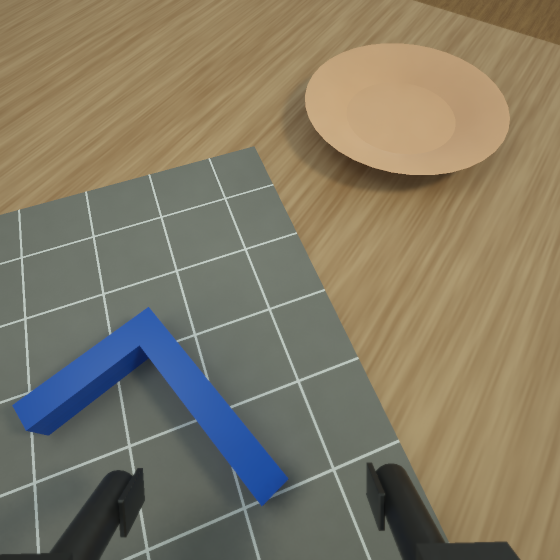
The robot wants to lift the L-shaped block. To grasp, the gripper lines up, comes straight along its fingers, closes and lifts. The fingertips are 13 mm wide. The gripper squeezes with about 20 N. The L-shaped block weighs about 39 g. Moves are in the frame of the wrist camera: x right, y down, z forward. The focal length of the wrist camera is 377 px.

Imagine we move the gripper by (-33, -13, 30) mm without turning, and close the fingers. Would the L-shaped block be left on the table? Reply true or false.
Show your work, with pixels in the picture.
Open fingertips: (94, 416) and (275, 412)
Their height above the table: 20 mm
Way in: clear.
The fingers overlap it by 3 mm from their tips.
They meet a corner or a slope.
That's too steep for friction to hold.
Answer: true

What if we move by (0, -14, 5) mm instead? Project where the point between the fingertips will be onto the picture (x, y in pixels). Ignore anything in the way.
(256, 437)

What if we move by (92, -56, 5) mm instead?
(502, 323)
